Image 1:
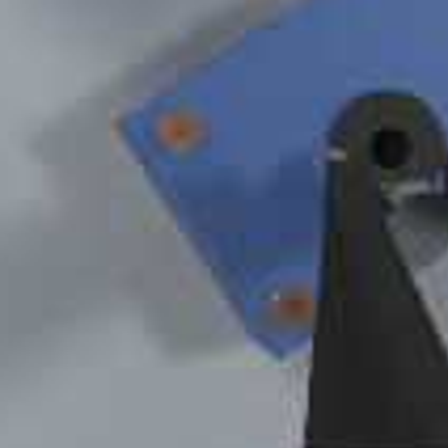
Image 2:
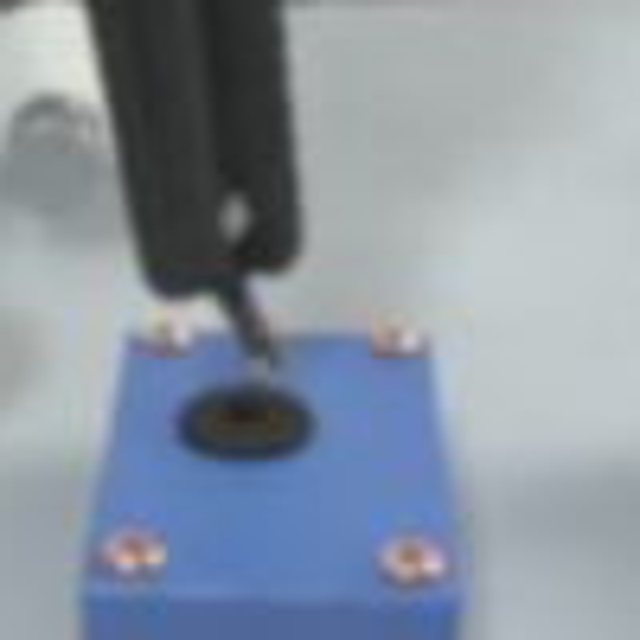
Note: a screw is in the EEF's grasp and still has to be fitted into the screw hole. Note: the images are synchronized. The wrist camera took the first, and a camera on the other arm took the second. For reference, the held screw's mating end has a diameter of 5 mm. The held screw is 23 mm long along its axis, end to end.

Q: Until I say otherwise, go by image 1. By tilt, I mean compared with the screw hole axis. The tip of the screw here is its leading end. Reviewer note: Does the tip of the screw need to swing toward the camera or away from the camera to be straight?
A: The tip needs to swing 17° away from the camera.
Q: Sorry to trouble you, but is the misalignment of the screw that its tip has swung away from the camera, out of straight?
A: No
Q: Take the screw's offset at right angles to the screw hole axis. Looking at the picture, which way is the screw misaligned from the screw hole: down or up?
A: Down
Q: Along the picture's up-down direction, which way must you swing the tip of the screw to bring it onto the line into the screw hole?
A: Downward
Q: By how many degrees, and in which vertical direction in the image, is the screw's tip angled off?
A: 21° up
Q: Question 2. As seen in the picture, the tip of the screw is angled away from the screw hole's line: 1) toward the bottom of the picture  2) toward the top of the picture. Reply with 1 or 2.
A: 2
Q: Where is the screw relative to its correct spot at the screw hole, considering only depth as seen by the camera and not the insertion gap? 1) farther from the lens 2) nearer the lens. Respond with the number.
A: 2
